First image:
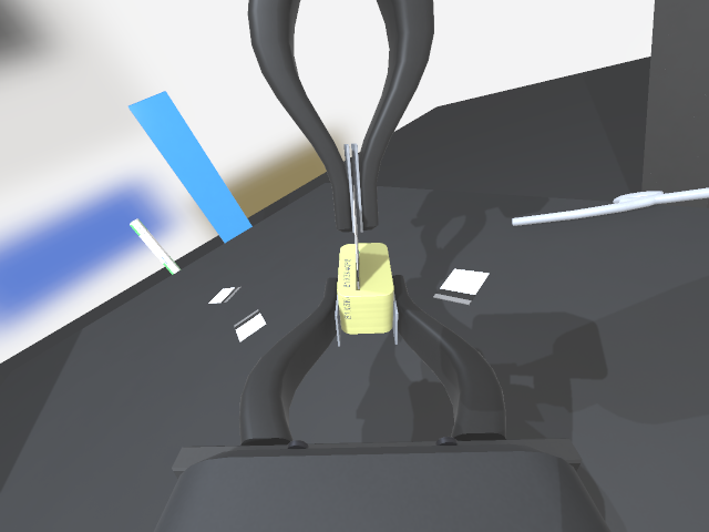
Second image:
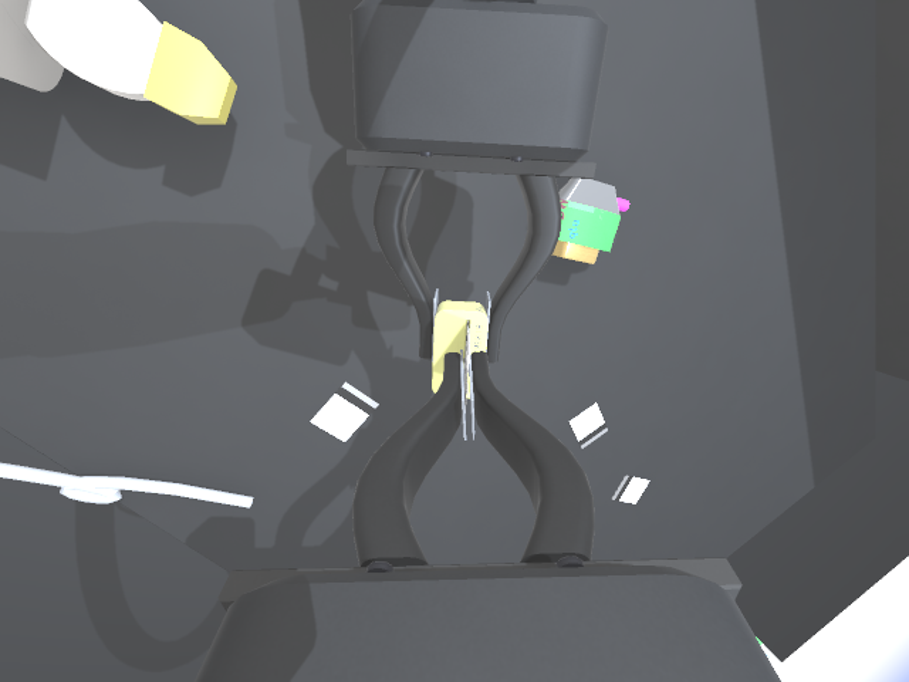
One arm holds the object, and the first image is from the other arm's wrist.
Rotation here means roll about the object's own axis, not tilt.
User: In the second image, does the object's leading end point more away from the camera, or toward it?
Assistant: Away

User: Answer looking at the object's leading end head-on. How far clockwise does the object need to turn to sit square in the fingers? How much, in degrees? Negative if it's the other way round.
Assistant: 6
